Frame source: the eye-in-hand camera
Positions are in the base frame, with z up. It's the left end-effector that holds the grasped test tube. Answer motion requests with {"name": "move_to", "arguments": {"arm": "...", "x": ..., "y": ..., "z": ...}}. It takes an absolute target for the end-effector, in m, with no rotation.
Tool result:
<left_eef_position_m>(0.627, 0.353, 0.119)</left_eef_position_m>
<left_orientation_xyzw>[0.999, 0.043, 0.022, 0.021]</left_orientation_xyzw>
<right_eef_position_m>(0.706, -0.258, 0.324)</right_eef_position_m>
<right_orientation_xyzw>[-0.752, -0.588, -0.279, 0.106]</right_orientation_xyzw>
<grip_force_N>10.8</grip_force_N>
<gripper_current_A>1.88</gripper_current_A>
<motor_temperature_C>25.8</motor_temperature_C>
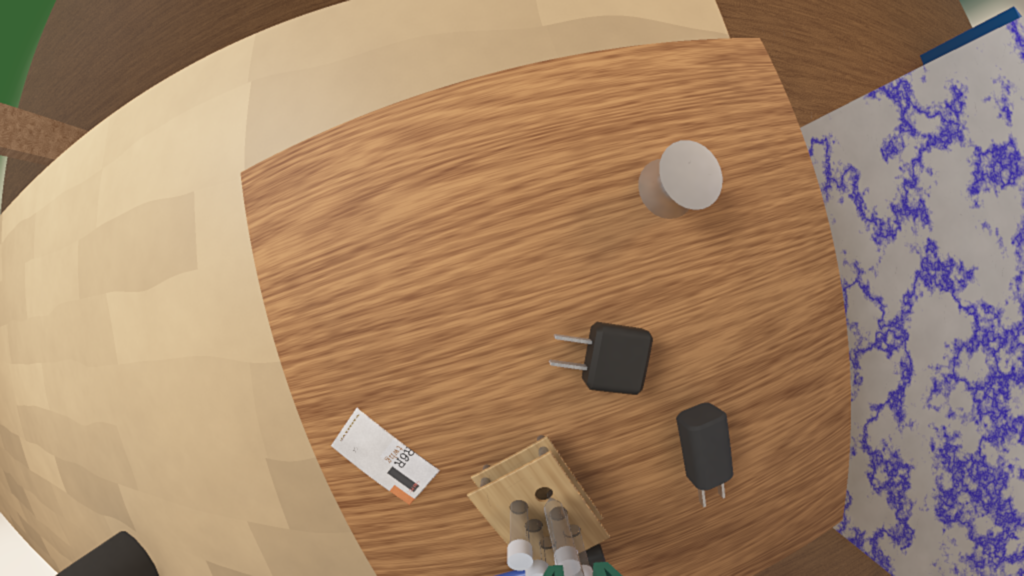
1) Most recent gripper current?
1.88 A

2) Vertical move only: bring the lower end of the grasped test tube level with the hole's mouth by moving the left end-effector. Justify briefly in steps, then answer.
Now at (0.627, 0.353, 0.119)
Move by (0.000, 0.000, -0.007)
x: 0.627 + 0.000 = 0.627
y: 0.353 + 0.000 = 0.353
z: 0.119 - 0.007 = 0.112
Final answer: {"name": "move_to", "arguments": {"arm": "left", "x": 0.627, "y": 0.353, "z": 0.112}}
